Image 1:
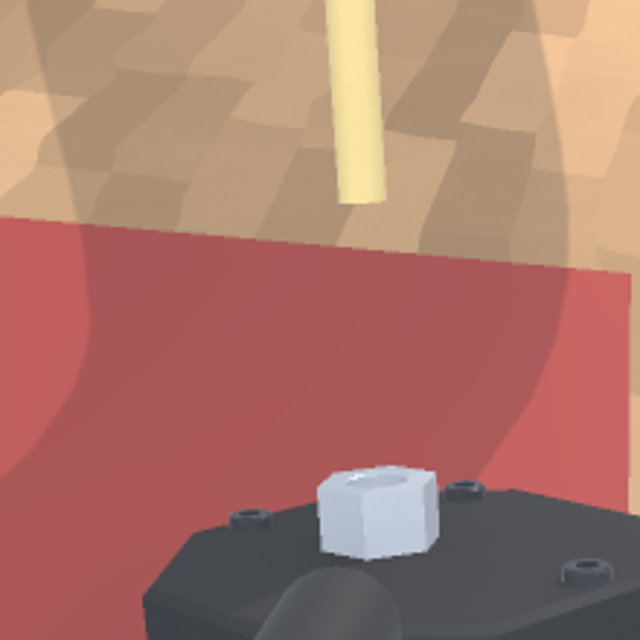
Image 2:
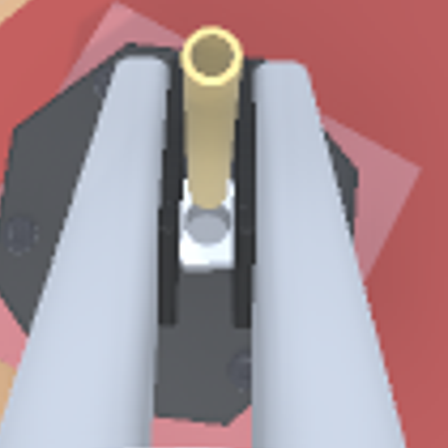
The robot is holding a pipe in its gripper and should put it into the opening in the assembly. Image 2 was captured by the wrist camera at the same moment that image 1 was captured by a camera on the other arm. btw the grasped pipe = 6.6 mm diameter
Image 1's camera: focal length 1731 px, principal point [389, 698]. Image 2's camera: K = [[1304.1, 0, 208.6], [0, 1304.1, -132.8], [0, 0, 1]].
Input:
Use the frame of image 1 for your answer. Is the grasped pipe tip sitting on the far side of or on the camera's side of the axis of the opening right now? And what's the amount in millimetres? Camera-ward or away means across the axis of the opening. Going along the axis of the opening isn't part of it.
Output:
0.5 mm to the far side

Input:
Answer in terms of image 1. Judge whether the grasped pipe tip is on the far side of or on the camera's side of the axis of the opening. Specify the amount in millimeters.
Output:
0.5 mm to the far side

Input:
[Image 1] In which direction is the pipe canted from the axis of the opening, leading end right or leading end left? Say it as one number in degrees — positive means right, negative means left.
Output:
0

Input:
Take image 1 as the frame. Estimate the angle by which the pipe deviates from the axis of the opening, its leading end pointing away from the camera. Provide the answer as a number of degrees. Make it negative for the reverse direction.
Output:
0
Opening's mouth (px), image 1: [377, 480]
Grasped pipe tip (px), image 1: [363, 201]
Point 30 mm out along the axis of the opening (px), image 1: [362, 271]
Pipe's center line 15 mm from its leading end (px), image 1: [355, 87]
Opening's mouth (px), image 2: [207, 221]
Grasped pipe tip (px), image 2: [208, 188]
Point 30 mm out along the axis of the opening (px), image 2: [208, 193]
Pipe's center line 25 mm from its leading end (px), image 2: [209, 158]
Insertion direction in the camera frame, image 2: [-0.01, 0.41, 0.91]
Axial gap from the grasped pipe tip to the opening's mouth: 39.5 mm
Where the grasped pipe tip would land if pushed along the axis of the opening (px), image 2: [207, 225]
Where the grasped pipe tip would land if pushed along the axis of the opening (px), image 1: [381, 478]

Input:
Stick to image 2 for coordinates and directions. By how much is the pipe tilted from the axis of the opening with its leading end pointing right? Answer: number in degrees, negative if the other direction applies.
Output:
0
